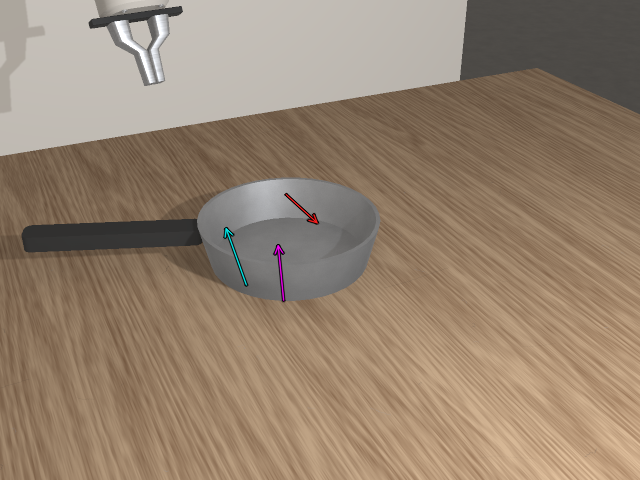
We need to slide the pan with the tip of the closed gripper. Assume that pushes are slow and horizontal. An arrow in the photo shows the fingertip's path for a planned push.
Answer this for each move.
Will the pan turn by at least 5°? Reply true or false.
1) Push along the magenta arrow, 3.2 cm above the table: false
